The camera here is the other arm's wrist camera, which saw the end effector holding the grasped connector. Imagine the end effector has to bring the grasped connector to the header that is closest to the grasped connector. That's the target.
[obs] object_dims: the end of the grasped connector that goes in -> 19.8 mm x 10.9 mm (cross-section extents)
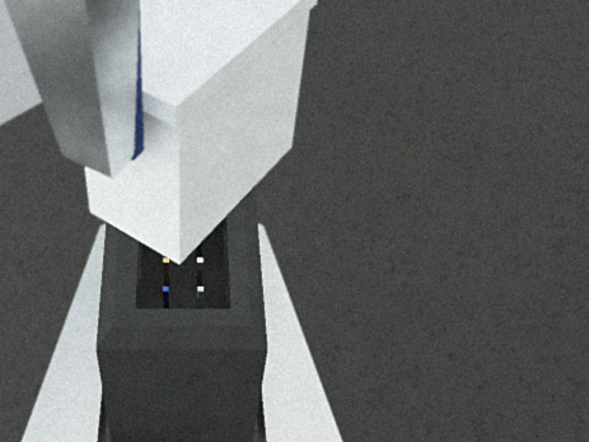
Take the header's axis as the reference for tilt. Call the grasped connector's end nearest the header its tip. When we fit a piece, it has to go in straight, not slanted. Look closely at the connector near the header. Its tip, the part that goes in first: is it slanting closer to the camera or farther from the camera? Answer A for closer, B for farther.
A
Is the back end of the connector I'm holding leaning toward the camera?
No.
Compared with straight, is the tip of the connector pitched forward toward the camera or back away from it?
The tip is pitched forward toward the camera.
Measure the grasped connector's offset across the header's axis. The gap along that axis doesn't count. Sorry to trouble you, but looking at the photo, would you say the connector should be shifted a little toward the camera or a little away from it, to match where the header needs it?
away
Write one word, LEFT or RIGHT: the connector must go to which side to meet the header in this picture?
LEFT
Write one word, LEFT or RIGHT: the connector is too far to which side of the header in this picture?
RIGHT
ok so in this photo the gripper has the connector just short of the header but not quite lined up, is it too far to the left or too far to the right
too far to the right
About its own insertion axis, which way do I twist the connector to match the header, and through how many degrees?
Counterclockwise, through 37 degrees.
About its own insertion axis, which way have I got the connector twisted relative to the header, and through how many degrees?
Clockwise, through 37 degrees.
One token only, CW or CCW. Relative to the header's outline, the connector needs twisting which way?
CCW
